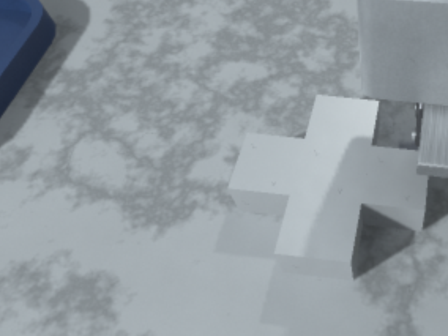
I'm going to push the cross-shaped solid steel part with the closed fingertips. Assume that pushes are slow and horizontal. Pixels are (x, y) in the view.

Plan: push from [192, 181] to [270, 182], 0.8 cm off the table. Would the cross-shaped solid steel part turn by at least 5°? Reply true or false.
false
